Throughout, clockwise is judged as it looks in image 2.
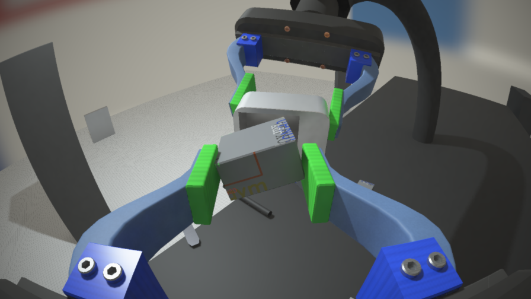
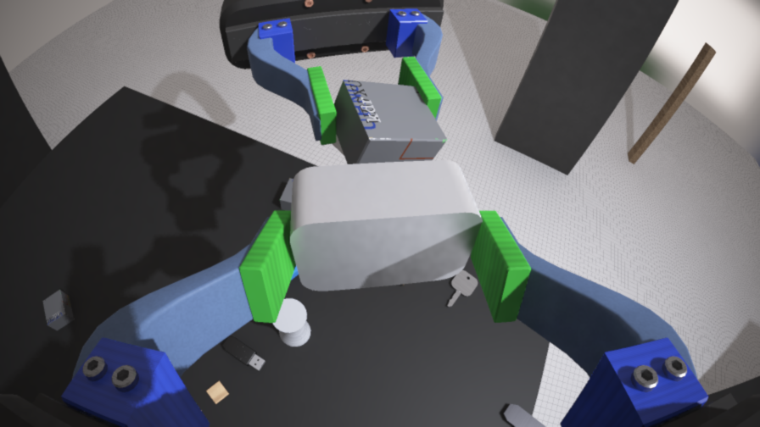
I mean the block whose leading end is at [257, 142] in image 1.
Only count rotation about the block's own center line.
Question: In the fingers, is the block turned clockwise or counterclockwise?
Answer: Clockwise
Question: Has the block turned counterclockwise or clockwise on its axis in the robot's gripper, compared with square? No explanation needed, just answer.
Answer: Clockwise
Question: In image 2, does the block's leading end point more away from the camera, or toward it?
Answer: Toward
